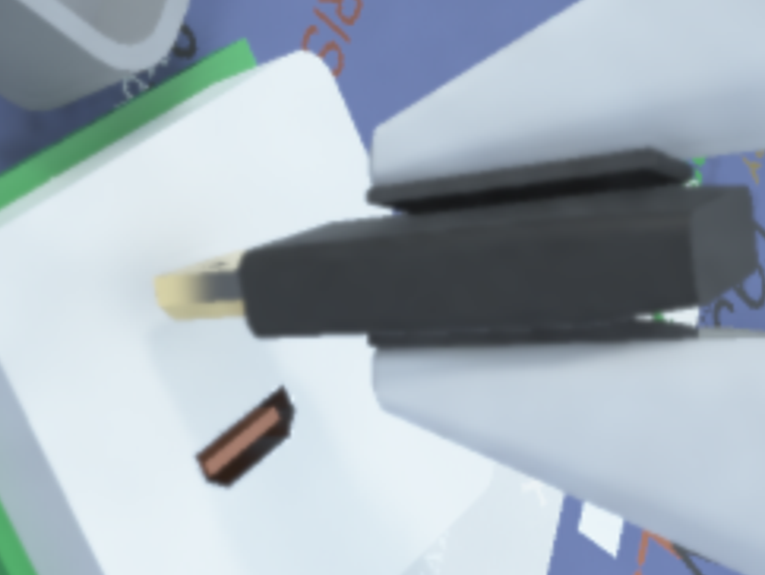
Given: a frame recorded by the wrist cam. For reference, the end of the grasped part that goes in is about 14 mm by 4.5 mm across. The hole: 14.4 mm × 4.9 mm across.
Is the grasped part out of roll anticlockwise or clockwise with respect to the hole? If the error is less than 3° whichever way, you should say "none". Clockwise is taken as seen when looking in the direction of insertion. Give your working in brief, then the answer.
Across its tip, its midline runs from [194, 262] to [202, 310]
Matched to the hole, that would run from [191, 264] to [205, 308]
So it's rolled about 14° clockwise
=> Clockwise
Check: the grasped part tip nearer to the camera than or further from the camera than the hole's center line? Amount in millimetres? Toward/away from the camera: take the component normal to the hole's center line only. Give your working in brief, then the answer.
Tip at [198, 286], hole at [249, 440]
Gap along the axis ≈ 2.4 mm
Pushed straight in, it lands at [179, 290]
Its miss has a component of 51.7 px nearer to the camera
Scale that way ≈ 7.59 px/mm
Offset = 51.7 / 7.59 = 6.8 mm
=> Nearer, 6.8 mm
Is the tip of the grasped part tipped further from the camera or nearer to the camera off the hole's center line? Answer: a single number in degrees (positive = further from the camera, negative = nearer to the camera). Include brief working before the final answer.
Tip at [198, 286]
30 mm back along its center line: [575, 255]
If it were straight, that would be at [532, 224]
The difference has a component of 46.7 px further from the camera
At about 8.49 px/mm, that's 46.7 / 8.49 = 5.5 mm
Its rear end leans asin(5.5 / 30) = 11° that way, so its tip points nearer to the camera
=> -11
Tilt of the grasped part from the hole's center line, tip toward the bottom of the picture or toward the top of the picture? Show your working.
Tip at [198, 286]
30 mm back along its center line: [575, 255]
If it were straight, that would be at [532, 224]
The difference has a component of 31.8 px toward the bottom of the picture
At about 14.14 px/mm, that's 31.8 / 14.14 = 2.2 mm
Its rear end leans asin(2.2 / 30) = 4° that way, so its tip points toward the top of the picture
=> Up
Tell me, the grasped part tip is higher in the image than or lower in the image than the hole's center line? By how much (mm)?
Higher, 15.1 mm
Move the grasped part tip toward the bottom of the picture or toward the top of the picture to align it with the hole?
Down
